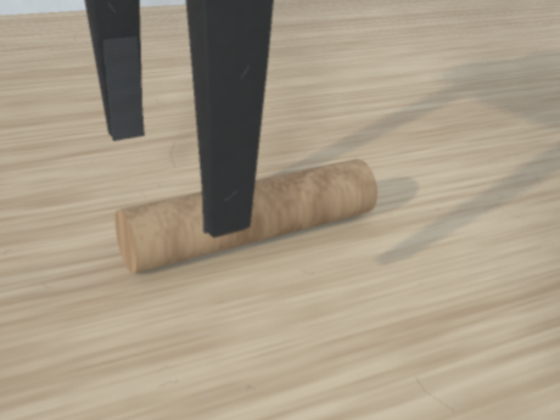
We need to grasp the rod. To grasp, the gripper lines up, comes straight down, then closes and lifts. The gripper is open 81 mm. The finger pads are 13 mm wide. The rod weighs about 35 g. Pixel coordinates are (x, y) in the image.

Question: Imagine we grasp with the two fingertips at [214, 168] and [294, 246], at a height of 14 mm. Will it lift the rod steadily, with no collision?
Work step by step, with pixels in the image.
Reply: Way in: clear.
The fingers overlap it by 11 mm from their tips.
Width at the pads: 25 mm
Once gripped, the pads press on it about 10° from head-on.
Weight: about 35 g
Center of mass: [253, 211], 1 mm horizontally from the middle of where it's gripped
The pads can hold that.
Answer: Yes
